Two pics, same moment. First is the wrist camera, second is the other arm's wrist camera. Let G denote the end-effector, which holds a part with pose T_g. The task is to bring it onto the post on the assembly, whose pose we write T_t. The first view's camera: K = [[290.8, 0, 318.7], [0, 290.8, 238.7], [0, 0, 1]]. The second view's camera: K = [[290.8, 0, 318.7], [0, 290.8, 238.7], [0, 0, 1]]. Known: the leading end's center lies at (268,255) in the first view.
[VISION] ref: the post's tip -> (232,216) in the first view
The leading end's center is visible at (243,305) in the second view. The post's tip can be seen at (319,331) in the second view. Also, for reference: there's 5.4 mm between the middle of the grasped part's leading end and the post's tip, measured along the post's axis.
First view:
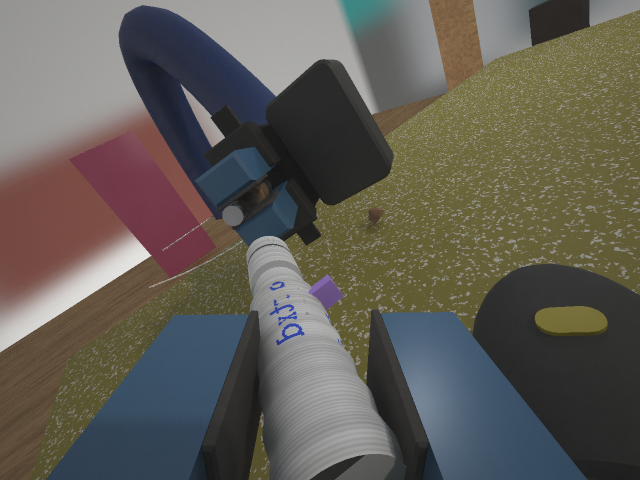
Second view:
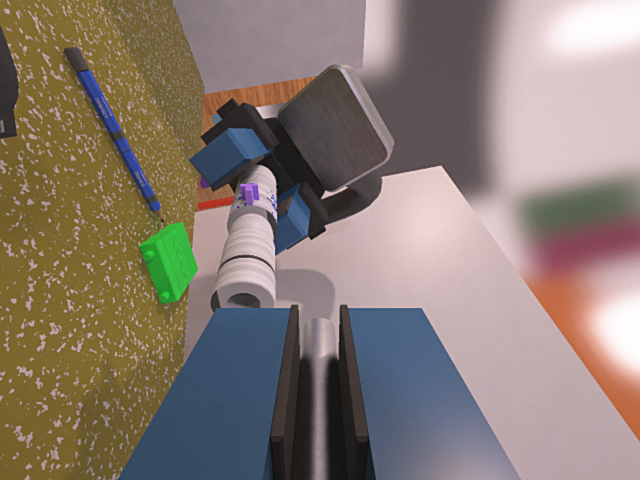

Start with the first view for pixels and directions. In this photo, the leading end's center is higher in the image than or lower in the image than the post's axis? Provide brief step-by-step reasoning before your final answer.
Leading end at (268,255), post at (232,216)
Gap along the axis ≈ 5.4 mm
Pushed straight on, it lands at (270,249)
Its miss has a component of 34.2 px down in the image
Scale that way ≈ 2.75 px/mm
Offset = 34.2 / 2.75 = 12.4 mm
Answer: lower

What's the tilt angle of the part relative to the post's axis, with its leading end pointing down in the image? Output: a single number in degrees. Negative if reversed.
1

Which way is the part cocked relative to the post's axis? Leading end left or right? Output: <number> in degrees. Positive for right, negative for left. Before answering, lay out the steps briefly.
Leading end at (268,255)
50 mm back along its center line: (299,354)
If it were straight, that would be at (225,366)
The difference has a component of 72.6 px right
At about 5.65 px/mm, that's 72.6 / 5.65 = 12.8 mm
Its back end leans asin(12.8 / 50) = 15° that way, so its leading end points left
Answer: -15
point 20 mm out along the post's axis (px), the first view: (213,234)
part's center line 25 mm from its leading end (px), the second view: (250,243)
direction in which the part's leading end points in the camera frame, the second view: [0.13, 0.54, -0.83]
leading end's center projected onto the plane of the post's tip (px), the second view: (237,320)

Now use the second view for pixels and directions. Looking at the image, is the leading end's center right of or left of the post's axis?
left

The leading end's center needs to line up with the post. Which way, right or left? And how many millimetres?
17.3 mm right
